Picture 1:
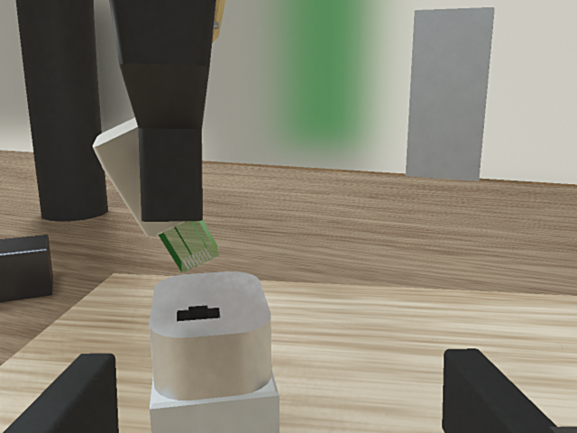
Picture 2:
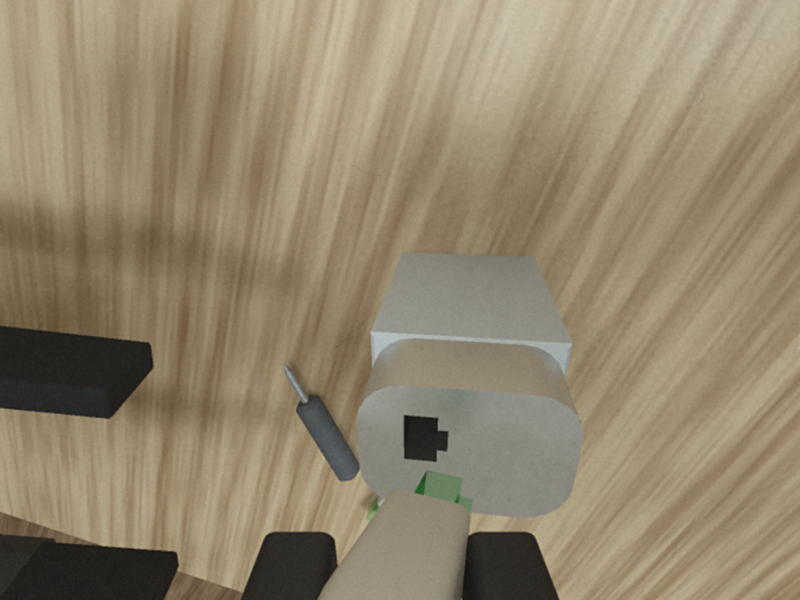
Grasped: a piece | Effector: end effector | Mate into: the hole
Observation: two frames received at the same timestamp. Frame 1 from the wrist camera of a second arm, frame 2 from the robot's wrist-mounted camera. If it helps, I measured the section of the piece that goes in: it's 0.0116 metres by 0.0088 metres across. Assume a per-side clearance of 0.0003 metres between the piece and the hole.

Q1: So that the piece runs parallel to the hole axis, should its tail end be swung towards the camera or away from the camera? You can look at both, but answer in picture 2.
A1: away

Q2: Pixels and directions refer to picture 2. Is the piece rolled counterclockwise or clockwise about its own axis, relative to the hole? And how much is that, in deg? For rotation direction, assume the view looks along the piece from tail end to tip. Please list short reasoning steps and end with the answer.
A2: Across its tip, its midline runs from x=417, y=498 to x=465, y=510
Matched to the hole, that would run from x=417, y=499 to x=465, y=509
So it's rolled about 2° clockwise
Answer: clockwise, 2 degrees

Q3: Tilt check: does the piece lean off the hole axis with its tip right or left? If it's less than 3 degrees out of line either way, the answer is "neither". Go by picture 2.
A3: right

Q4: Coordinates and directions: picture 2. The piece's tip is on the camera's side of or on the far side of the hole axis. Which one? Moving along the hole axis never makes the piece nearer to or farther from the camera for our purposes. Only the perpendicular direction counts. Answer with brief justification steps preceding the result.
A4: Picture 2: tip at x=441, y=504, hole at x=420, y=439
Picture 1: tip at x=200, y=259, hole at x=198, y=314
Let g be the gap along the axis, d the offset away from picture 2's camera, and s the offset to the right in picture 2
s ≈ 5.2 mm
In picture 2 it looks 10.7 mm out along the axis: 0.68 g + 0.73 d - 0.03 s = 10.7
In picture 1 it looks 1.3 mm across the axis (right is positive): 1.0 d + 0.05 s = 1.3
Solving: g = 14.8 mm, d = 1.0 mm
Answer: far side
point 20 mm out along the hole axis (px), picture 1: x=195, y=248
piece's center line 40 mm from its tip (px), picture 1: x=128, y=139
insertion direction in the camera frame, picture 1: [0.00, 0.96, 0.26]
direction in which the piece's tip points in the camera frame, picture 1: [0.39, 0.81, 0.45]
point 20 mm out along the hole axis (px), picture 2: x=409, y=522
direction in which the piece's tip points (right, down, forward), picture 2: [0.27, 0.01, 0.96]
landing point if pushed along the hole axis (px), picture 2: x=444, y=445
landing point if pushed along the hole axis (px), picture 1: x=202, y=306
